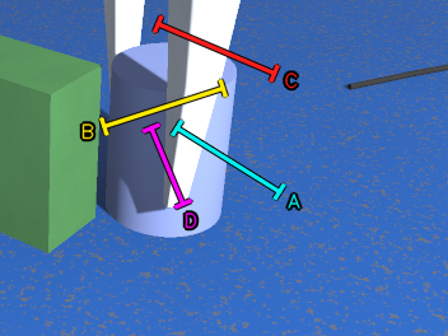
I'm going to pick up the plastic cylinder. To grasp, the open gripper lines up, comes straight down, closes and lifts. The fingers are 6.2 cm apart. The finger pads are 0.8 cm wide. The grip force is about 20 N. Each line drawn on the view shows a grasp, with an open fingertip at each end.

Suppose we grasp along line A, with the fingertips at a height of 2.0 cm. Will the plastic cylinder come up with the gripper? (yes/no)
no
